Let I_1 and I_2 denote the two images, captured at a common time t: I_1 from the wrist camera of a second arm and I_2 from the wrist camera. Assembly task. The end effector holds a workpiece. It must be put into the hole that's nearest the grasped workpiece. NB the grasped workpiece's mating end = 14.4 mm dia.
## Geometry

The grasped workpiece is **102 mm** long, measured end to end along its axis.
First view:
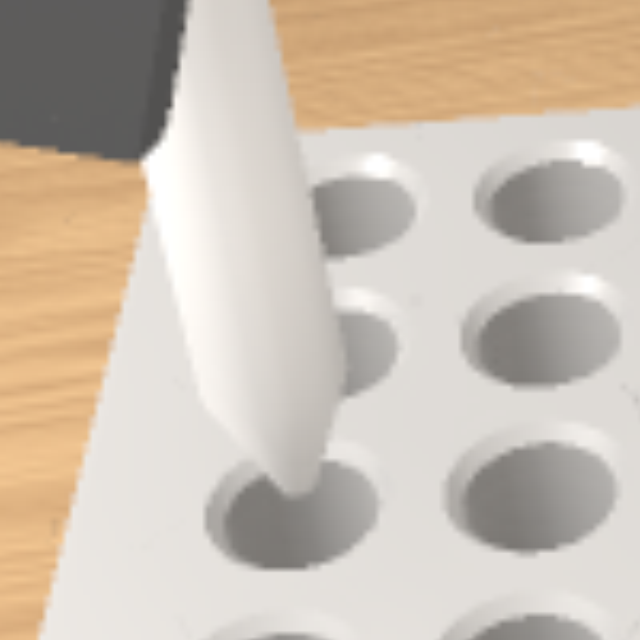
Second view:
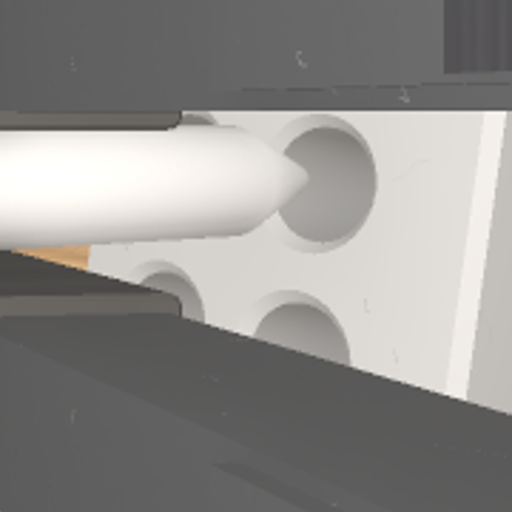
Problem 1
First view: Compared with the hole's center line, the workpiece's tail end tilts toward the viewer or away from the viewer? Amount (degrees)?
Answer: away, 7°
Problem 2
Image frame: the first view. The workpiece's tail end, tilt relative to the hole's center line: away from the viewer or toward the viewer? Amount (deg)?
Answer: away, 7°
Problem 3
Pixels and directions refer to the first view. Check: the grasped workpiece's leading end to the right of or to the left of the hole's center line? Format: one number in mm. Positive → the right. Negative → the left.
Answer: 0.3
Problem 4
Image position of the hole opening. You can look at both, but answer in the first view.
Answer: (299, 502)
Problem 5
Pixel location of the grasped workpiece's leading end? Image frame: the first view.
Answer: (298, 484)
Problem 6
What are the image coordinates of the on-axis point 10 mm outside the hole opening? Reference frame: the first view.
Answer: (282, 429)
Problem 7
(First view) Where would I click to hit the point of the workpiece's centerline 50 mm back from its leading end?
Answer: (197, 50)
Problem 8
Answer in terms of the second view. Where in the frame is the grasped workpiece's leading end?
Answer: (296, 178)
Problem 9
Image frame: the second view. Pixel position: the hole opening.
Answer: (313, 183)
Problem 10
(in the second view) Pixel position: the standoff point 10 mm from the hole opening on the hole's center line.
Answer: (261, 176)
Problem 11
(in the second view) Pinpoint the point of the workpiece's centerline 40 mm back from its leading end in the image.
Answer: (71, 185)
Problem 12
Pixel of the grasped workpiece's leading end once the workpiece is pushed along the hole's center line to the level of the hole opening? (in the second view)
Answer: (311, 180)
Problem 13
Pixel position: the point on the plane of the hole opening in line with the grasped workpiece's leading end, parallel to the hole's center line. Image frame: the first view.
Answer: (303, 504)
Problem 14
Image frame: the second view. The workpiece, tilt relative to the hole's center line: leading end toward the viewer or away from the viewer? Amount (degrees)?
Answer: away, 2°
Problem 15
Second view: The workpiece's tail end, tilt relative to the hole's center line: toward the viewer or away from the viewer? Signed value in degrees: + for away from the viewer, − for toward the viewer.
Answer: -2
